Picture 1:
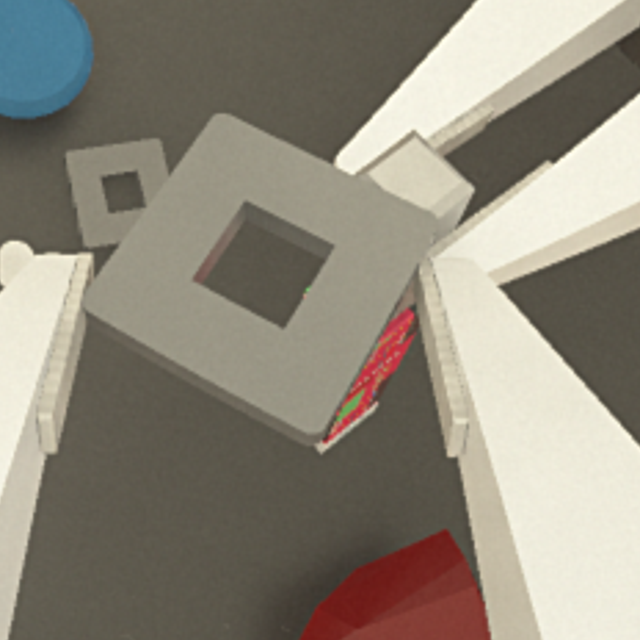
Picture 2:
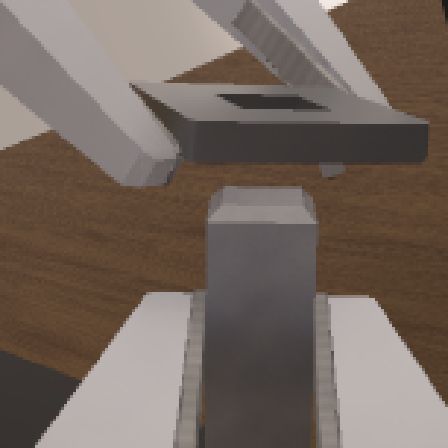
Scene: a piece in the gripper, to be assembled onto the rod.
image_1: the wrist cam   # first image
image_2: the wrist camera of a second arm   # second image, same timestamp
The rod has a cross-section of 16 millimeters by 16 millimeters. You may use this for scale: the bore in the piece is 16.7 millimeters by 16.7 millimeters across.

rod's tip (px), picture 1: (414, 177)
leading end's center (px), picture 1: (263, 280)
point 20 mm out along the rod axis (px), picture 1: (436, 118)
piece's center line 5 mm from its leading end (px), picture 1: (263, 267)
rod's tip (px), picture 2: (262, 196)
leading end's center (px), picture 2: (268, 139)
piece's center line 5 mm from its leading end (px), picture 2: (270, 111)
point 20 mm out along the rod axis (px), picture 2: (264, 63)
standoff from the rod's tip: 2.0 mm
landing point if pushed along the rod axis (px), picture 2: (268, 150)
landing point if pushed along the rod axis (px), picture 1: (262, 285)

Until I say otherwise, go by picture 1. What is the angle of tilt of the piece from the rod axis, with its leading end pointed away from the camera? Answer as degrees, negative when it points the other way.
-1

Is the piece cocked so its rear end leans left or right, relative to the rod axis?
left

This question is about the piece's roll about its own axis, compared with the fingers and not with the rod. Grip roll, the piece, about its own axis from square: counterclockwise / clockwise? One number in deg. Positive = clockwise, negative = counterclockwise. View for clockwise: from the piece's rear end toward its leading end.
30

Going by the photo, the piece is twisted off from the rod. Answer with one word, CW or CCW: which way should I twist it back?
CW

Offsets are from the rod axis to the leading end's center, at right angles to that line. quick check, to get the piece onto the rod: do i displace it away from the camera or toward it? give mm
away from the camera, 27.6 mm

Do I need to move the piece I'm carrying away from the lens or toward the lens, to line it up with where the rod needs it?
I need to move it away from the lens.
